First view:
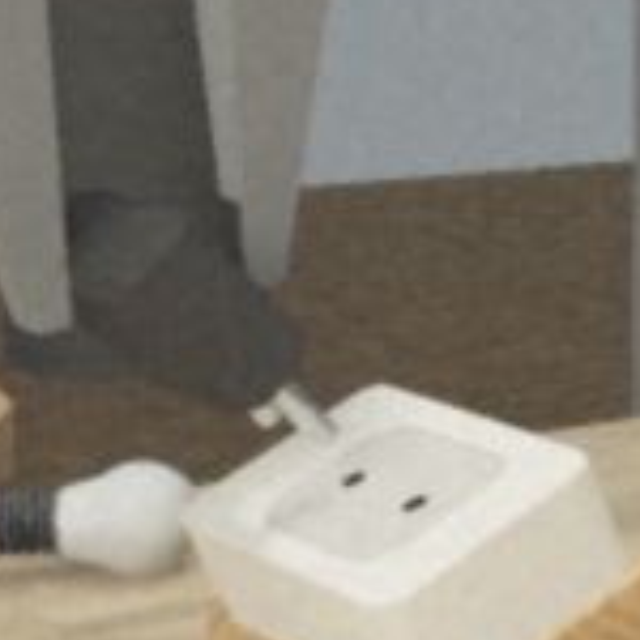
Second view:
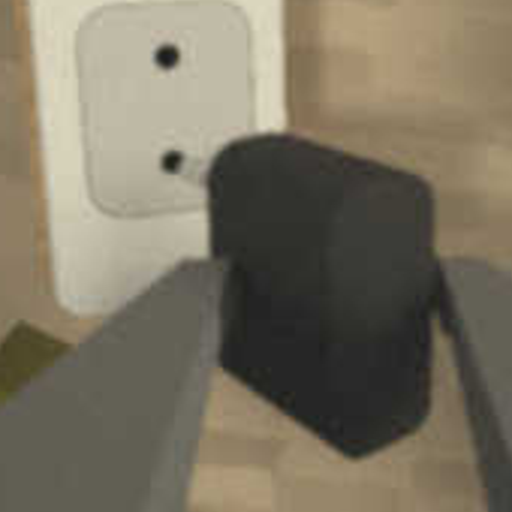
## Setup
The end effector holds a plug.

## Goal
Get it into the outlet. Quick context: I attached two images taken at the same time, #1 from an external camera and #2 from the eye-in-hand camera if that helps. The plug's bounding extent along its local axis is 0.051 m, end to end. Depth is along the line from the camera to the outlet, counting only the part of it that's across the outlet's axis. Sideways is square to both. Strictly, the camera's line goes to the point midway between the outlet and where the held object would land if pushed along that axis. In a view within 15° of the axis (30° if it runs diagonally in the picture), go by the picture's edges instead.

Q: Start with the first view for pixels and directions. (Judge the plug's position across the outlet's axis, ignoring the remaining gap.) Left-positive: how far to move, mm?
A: -7.5 mm
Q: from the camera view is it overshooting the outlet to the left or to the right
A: to the left
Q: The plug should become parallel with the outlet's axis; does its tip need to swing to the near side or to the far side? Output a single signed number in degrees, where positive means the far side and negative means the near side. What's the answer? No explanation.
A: -7.7
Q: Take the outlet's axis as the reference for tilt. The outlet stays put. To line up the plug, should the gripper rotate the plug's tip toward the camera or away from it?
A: Rotate the tip 7.7° toward the camera.
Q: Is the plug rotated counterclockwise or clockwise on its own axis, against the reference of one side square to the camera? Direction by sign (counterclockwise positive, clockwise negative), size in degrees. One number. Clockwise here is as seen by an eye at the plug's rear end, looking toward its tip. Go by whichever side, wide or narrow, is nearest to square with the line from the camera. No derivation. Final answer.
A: +11.2
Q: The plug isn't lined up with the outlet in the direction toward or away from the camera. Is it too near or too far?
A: Too far
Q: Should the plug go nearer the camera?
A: Yes
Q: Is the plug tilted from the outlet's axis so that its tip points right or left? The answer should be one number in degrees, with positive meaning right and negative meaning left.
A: +18.4
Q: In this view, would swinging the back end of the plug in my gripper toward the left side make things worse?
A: Yes
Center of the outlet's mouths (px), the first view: (384, 491)
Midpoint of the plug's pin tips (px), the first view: (302, 427)
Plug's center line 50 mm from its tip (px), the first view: (93, 237)
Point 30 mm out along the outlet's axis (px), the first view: (313, 337)
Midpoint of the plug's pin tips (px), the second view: (191, 221)
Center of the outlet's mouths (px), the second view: (170, 110)
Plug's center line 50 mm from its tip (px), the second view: (393, 323)
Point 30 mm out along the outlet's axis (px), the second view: (206, 154)
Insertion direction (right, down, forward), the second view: [-0.29, -0.24, 0.93]
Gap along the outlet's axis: 9.3 mm
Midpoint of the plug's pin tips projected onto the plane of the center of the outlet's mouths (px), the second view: (181, 204)
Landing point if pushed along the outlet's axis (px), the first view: (323, 473)
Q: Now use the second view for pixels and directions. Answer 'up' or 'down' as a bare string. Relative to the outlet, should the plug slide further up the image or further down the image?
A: up
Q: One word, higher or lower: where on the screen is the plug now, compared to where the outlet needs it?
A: lower
